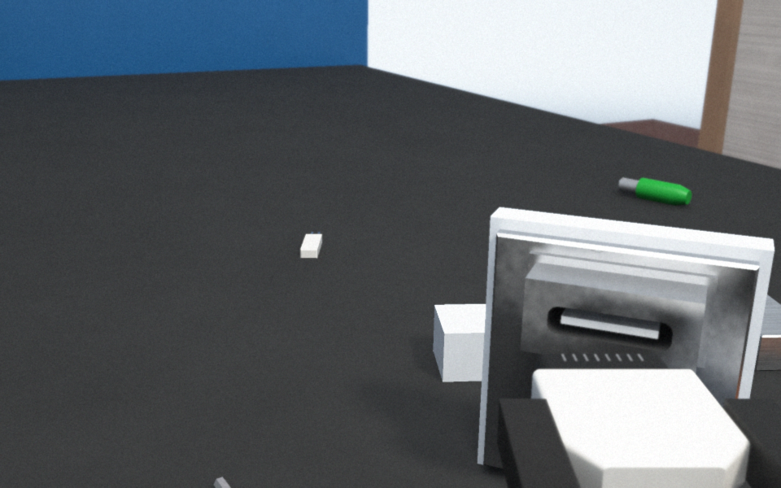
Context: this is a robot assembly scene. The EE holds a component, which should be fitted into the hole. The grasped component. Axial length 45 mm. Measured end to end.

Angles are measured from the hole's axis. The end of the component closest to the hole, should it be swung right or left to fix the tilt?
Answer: It should be swung right.
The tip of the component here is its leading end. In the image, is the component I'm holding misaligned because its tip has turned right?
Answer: No
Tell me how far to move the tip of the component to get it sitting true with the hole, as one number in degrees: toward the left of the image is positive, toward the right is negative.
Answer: -21°
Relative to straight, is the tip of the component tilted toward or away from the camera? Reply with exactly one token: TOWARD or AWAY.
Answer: AWAY
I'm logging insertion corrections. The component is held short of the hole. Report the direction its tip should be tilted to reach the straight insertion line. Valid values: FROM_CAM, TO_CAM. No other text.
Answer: TO_CAM
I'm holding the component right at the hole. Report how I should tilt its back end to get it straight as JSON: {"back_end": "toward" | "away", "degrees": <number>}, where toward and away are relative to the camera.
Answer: {"back_end": "away", "degrees": 7}
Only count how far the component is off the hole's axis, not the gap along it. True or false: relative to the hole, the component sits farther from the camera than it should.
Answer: True
